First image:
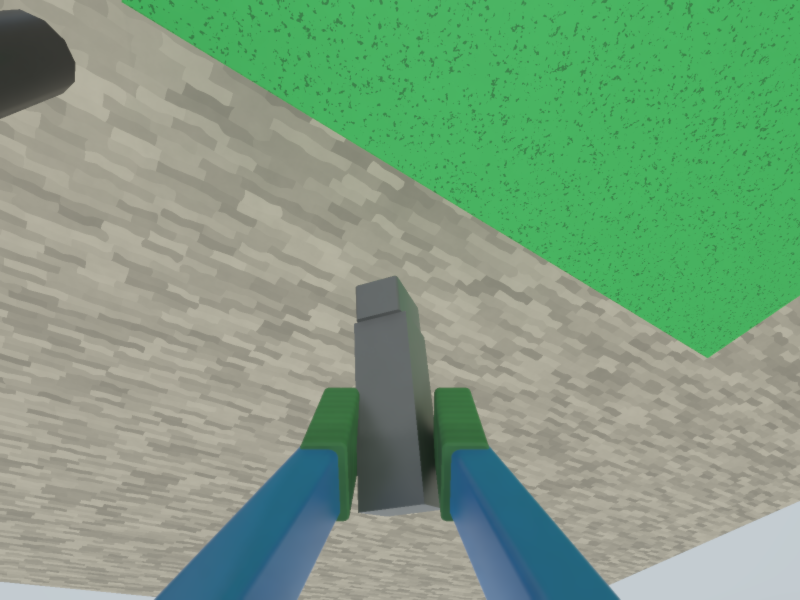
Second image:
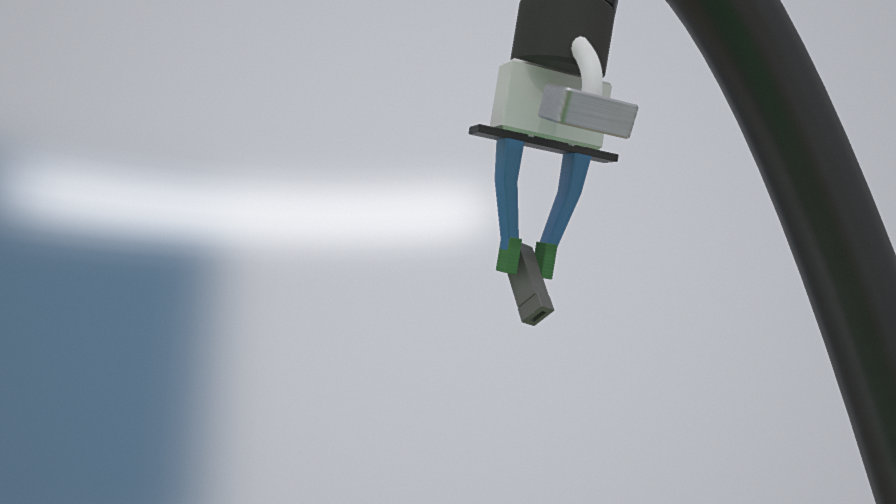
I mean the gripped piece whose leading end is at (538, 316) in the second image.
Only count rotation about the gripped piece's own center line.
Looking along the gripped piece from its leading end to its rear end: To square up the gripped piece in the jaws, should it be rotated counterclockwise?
yes
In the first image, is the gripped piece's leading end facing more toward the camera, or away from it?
away
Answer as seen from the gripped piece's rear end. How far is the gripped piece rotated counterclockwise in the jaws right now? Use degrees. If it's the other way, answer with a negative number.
19
